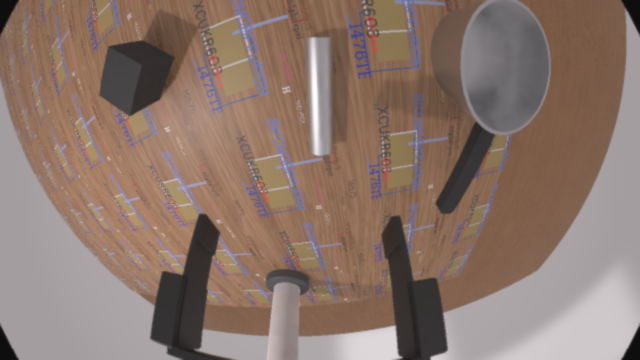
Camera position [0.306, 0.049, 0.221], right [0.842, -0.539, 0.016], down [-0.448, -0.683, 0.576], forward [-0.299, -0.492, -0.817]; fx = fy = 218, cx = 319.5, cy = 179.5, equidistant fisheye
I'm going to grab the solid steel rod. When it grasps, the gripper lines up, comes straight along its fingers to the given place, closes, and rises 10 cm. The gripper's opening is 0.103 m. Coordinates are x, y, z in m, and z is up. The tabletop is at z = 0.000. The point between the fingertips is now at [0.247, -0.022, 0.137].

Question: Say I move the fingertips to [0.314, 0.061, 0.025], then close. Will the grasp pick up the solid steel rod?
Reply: No.

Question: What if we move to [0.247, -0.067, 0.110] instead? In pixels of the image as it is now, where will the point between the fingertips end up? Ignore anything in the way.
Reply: [334, 233]

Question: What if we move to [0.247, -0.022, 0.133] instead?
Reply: [297, 221]

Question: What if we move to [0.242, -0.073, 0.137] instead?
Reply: [335, 268]
